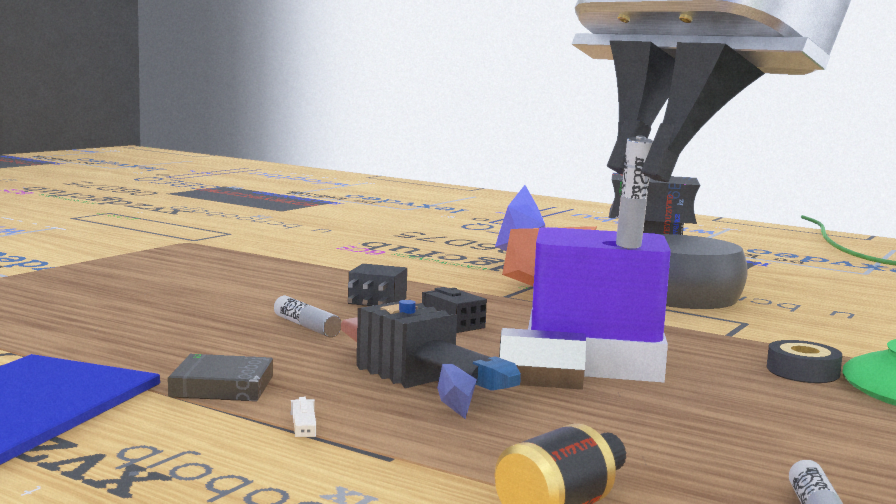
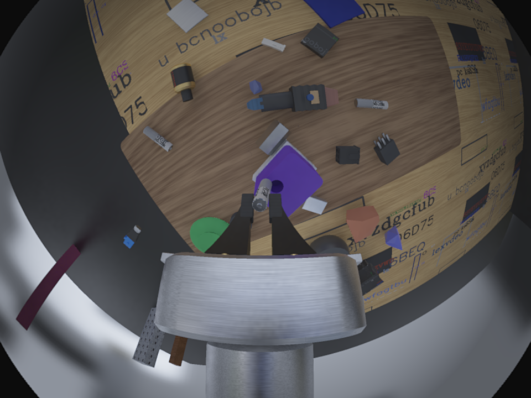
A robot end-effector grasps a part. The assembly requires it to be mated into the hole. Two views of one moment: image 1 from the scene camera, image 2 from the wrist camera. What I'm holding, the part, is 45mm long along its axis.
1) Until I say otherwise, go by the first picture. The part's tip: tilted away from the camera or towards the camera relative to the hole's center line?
Away
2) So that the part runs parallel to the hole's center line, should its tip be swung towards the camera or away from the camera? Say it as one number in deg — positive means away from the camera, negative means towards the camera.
-6
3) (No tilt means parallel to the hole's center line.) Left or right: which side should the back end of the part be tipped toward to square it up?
Left
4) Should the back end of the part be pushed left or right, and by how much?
Left, 2°
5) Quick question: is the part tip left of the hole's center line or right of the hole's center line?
Right
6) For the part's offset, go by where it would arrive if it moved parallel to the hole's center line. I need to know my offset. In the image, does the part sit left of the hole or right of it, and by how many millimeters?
Right of it, 4.3 mm
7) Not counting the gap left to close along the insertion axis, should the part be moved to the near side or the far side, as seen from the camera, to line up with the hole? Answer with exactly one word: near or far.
far
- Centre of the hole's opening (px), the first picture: (618, 243)
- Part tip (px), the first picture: (628, 245)
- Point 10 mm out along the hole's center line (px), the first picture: (619, 220)
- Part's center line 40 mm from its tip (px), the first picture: (639, 149)
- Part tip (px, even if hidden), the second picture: (266, 184)
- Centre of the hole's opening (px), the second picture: (276, 186)
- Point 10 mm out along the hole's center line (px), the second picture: (277, 191)
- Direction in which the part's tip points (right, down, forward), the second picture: [0.11, -0.41, 0.91]
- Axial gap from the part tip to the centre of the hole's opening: 1.4 mm
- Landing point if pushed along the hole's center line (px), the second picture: (266, 183)
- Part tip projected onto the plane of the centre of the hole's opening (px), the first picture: (628, 248)
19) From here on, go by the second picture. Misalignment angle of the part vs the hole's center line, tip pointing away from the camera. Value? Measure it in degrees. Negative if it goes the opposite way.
+3
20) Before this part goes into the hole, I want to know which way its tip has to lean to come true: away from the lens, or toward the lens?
Toward the lens
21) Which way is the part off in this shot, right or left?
It's off to the left.
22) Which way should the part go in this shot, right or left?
It should go right.
